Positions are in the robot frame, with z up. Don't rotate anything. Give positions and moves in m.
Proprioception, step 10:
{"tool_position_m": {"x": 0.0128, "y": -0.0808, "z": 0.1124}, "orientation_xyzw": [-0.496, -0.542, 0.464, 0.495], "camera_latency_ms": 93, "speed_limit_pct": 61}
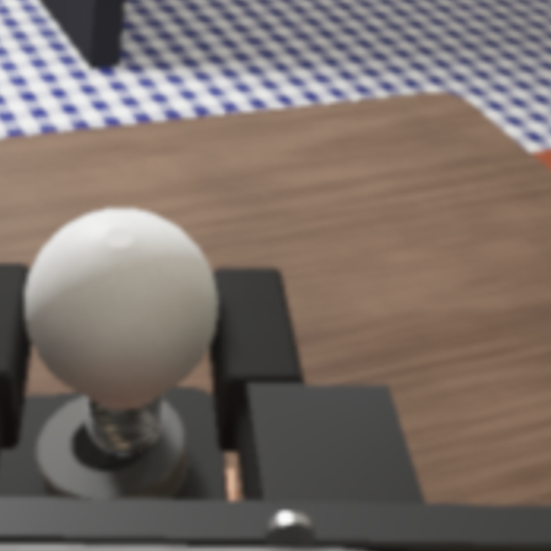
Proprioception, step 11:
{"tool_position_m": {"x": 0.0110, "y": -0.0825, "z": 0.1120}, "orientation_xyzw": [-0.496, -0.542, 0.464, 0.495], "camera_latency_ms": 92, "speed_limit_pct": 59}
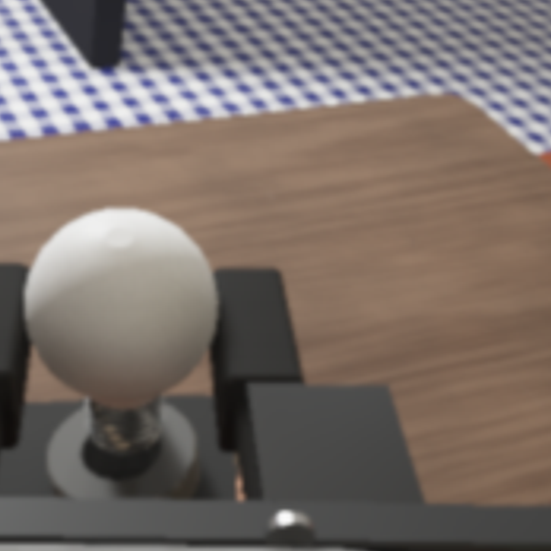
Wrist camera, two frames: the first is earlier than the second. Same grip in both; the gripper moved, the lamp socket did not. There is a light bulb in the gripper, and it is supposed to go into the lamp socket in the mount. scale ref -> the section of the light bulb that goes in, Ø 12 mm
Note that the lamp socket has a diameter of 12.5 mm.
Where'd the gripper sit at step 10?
{"x": 0.0128, "y": -0.0808, "z": 0.1124}
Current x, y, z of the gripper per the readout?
{"x": 0.0110, "y": -0.0825, "z": 0.1120}
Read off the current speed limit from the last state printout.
59%
